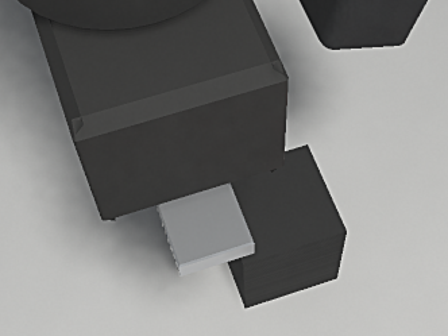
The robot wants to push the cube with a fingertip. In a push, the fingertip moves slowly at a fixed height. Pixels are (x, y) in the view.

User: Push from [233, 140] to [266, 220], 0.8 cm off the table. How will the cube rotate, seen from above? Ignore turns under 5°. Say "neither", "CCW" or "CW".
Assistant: neither
